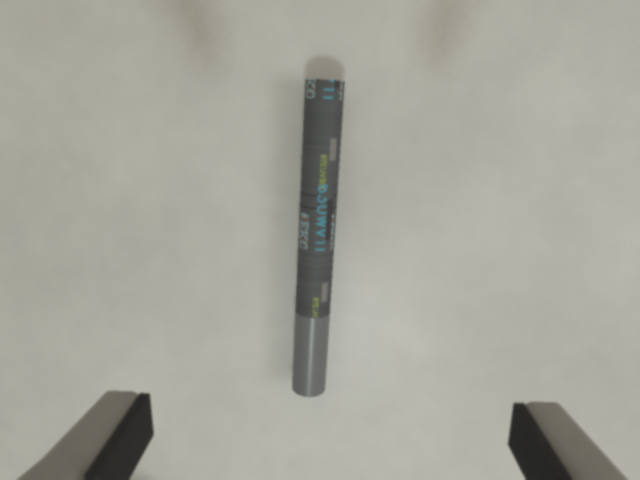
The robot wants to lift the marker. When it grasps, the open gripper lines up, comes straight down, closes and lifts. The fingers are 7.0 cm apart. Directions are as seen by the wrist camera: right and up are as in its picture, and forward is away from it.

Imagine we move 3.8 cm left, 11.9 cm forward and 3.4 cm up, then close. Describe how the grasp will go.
A finger hits the marker on the way in.

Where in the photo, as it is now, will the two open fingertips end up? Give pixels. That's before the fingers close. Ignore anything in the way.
(162, 240) and (318, 243)

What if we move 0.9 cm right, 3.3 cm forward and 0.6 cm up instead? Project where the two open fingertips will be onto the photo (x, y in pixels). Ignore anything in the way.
(228, 347) and (492, 353)
